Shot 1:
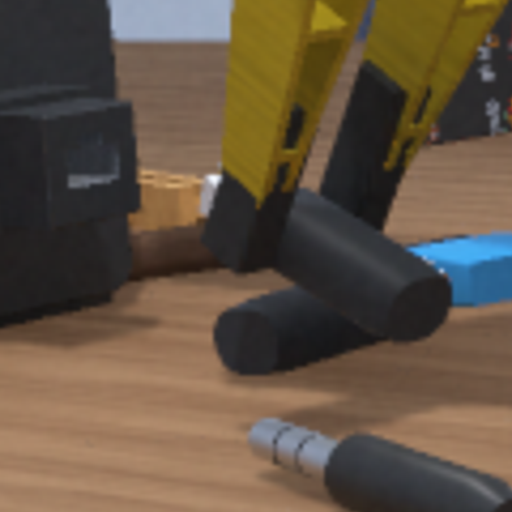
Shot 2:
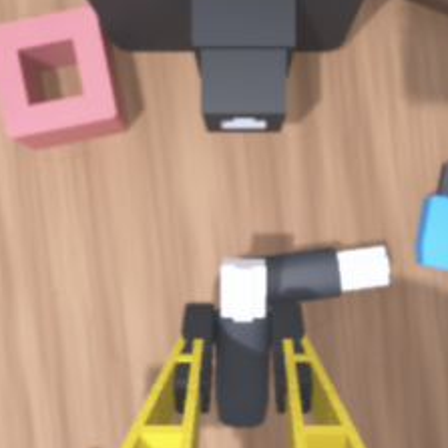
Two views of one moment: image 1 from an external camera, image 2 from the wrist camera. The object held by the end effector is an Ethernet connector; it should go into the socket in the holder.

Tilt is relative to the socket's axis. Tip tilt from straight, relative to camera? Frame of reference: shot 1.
3.9° toward the camera.

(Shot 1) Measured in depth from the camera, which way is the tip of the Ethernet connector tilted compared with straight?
Toward the camera

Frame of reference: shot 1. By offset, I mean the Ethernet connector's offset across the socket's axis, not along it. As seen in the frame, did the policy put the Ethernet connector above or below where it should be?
Below

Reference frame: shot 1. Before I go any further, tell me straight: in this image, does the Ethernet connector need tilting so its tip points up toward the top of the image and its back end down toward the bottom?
No

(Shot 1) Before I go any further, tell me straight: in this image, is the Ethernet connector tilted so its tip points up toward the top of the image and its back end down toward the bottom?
Yes

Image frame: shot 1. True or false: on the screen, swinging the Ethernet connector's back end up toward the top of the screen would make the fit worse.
False
